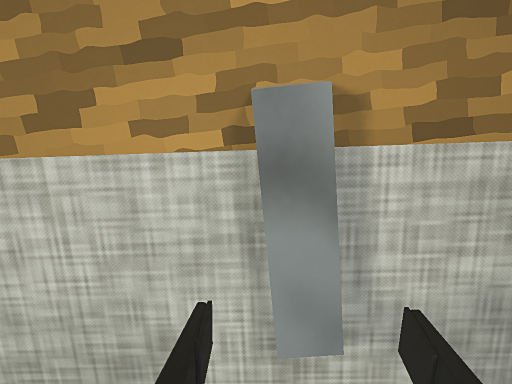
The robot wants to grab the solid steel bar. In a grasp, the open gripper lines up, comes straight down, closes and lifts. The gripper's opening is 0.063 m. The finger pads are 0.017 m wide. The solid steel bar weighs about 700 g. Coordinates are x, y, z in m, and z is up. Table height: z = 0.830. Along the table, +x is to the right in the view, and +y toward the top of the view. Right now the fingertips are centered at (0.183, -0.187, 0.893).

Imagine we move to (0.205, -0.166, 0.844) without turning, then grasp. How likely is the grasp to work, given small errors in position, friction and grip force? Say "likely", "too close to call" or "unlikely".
unlikely

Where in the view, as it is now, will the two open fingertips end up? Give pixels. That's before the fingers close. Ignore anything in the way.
(276, 216) and (421, 220)
